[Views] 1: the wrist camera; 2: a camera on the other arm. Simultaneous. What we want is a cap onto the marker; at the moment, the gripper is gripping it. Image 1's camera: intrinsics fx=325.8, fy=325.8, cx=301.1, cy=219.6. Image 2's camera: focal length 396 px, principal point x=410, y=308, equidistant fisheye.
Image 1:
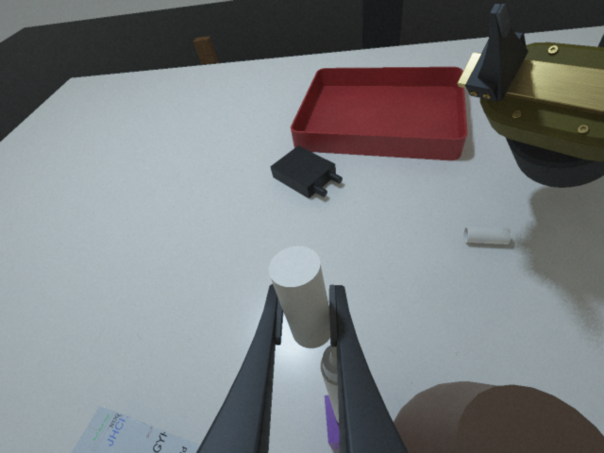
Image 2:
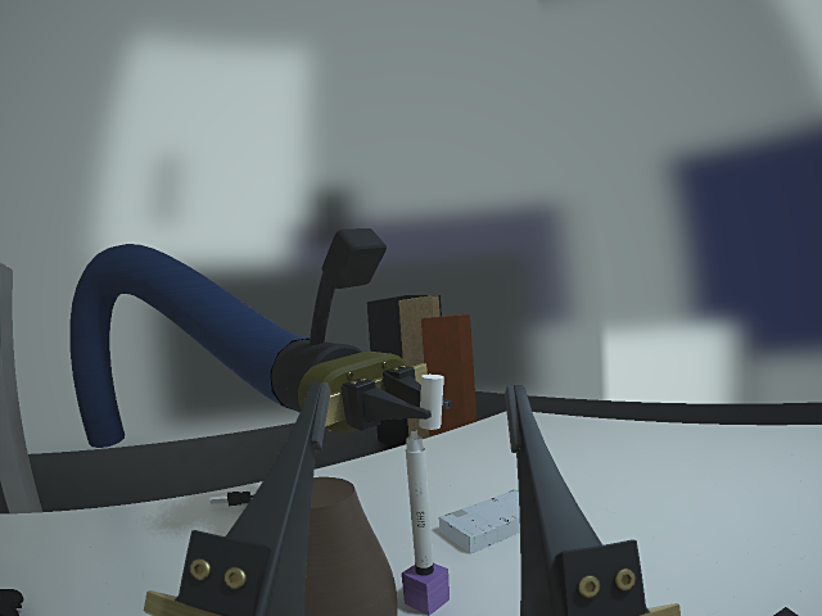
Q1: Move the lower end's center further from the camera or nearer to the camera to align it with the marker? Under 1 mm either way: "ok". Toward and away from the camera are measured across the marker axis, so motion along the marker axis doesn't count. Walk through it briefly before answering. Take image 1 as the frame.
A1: Image 1: lower end at x=312, y=328, marker at x=336, y=353
Image 2: lower end at x=429, y=426, marker at x=413, y=430
Let g be the gap along the axis, d the offset away from image 1's camera, and s the offset to the right in image 1
s ≈ -6.1 mm
In image 1 it looks 9.0 mm out along the axis: 0.31 g + 0.95 d + 0.08 s = 9.0
In image 2 it looks 2.1 mm out along the axis: 0.96 g - 0.16 d - 0.22 s = 2.1
Solving: g = 2.3 mm, d = 9.2 mm
=> Nearer
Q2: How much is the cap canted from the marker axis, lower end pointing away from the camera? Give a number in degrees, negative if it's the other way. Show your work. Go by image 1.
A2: Lower end at x=312, y=328
30 mm back along its center line: x=297, y=275
If it were straight, that would be at x=300, y=287
The difference has a component of 12.8 px further from the camera
At about 3.06 px/mm, that's 12.8 / 3.06 = 4.2 mm
Its top leans asin(4.2 / 30) = 8° that way, so its lower end points nearer to the camera
=> -8
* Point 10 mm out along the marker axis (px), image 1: x=334, y=343
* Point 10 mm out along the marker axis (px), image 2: x=412, y=416
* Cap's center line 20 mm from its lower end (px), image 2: x=431, y=398
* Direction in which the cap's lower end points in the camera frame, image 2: [-0.05, 1.00, 0.03]
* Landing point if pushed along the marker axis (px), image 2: x=430, y=429
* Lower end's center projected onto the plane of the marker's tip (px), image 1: x=313, y=331
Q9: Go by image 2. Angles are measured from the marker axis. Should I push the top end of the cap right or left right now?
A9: Left
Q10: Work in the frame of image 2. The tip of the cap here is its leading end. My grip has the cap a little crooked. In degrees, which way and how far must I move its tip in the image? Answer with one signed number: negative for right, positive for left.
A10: -7°
